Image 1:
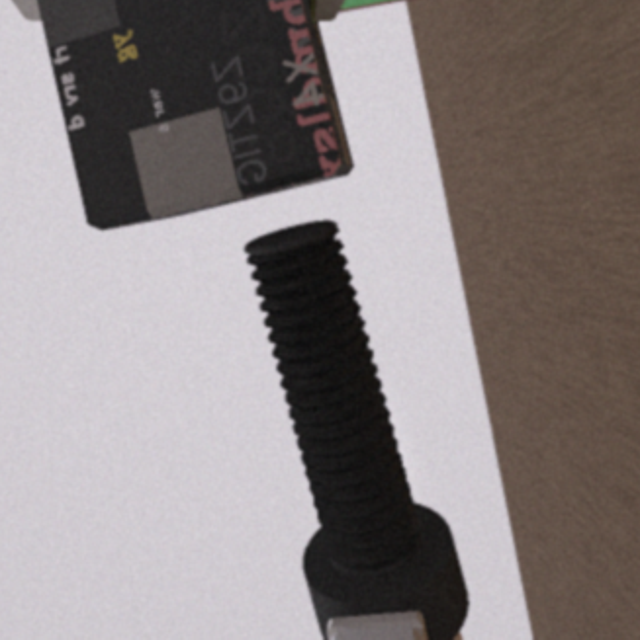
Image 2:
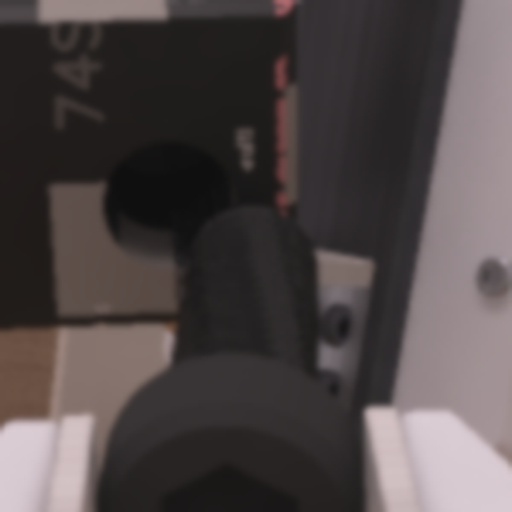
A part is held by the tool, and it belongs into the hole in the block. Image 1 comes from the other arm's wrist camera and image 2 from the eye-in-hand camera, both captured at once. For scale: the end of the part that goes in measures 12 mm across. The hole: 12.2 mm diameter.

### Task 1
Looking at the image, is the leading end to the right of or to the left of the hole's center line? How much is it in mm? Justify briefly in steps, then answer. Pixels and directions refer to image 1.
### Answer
Leading end at (289, 233), hole at (257, 195)
Gap along the axis ≈ 5.4 mm
Pushed straight in, it lands at (278, 188)
Its miss has a component of 21.7 px to the right
Scale that way ≈ 8.02 px/mm
Offset = 21.7 / 8.02 = 2.7 mm
Answer: right, 2.7 mm

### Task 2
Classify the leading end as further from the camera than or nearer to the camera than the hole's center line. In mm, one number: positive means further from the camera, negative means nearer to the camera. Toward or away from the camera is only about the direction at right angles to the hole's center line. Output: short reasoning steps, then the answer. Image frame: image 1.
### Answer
Image 1: leading end at (289, 233), hole at (257, 195)
Image 2: leading end at (253, 265), hole at (169, 205)
Let g be the gap along the axis, d the offset away from image 1's camera, and s the offset to the right in image 1
s ≈ 2.7 mm
In image 1 it looks 5.3 mm out along the axis: 1.0 g + 0.02 d = 5.3
In image 2 it looks 7.0 mm across the axis (right is positive): -0.97 d - 0.25 s = 7.0
Solving: g = 5.5 mm, d = -7.9 mm
Answer: -7.9

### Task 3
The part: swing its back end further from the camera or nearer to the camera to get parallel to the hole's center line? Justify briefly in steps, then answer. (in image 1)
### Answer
If it were straight, the part would be seen about 93° from end-on
It's seen about 99° from end-on
Its back end leans 99 - 93 = 6° further from the camera, so its leading end points nearer to the camera
Answer: nearer
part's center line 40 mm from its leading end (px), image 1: (376, 547)
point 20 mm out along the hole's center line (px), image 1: (293, 345)
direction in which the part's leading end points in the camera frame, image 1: [-0.27, -0.96, -0.05]
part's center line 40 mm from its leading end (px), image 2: (234, 473)
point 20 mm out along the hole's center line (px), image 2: (177, 284)
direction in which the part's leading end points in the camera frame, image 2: [0.03, -0.44, 0.90]
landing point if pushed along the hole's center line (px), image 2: (249, 244)
